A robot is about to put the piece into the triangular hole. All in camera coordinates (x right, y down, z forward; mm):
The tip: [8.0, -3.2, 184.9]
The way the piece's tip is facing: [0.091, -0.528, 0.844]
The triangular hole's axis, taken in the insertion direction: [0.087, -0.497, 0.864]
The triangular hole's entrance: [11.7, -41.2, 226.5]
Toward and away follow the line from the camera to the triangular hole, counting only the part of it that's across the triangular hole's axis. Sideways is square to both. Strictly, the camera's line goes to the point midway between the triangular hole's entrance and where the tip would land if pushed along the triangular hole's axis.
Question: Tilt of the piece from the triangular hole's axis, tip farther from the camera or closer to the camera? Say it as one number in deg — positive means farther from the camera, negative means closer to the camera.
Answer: -2
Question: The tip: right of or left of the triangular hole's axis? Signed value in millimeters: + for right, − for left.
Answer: 2.1
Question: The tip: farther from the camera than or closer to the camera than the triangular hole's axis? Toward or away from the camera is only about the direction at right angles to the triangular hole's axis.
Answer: Farther
